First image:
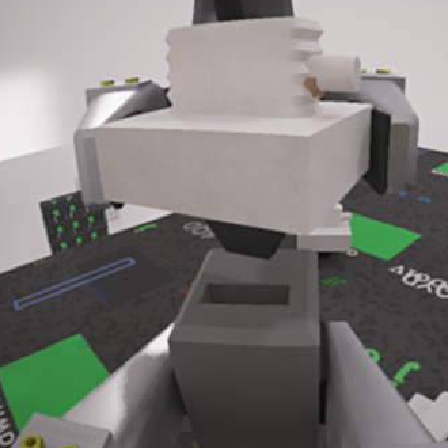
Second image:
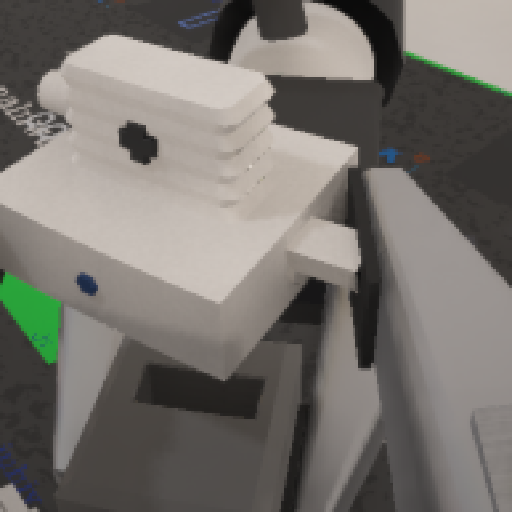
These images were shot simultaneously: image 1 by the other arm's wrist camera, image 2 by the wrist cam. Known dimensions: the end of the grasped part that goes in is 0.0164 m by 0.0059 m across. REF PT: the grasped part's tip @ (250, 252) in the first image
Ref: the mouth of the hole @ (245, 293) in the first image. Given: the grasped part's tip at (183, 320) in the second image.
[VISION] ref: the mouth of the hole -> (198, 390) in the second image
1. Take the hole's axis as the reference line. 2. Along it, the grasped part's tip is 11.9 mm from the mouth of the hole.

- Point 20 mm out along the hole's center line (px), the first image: (238, 206)
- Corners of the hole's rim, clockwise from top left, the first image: (207, 282), (290, 283), (288, 304), (199, 302)
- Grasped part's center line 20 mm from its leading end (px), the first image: (244, 150)
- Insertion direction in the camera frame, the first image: [0.00, 0.93, 0.36]
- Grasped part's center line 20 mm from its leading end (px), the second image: (173, 215)
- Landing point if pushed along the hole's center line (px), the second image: (189, 372)
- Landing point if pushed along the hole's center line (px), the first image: (254, 302)
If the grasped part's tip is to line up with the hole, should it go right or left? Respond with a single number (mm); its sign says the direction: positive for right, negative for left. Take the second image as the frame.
1.2
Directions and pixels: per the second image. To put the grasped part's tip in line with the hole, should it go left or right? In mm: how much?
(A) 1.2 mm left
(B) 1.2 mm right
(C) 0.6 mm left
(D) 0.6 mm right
B
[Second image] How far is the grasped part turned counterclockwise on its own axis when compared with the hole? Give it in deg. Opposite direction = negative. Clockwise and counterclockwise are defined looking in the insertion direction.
-21
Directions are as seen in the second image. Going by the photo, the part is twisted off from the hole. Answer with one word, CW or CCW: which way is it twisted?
CW
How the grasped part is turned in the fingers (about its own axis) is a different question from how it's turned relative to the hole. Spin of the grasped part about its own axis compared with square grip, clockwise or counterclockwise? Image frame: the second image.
Clockwise
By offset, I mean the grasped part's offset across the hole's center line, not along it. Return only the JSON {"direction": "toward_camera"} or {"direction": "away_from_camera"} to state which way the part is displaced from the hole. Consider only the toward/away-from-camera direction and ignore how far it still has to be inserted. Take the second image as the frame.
{"direction": "away_from_camera"}
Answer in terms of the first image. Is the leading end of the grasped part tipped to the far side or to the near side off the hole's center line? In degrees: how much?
0 degrees
